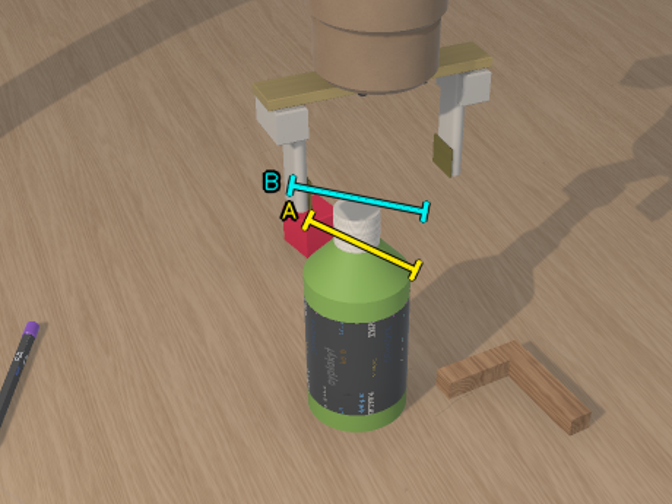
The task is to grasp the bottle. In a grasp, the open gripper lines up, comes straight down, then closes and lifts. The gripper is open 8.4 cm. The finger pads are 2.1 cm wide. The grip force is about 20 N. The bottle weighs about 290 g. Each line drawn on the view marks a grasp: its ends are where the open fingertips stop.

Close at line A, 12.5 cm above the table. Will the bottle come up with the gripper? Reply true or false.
true
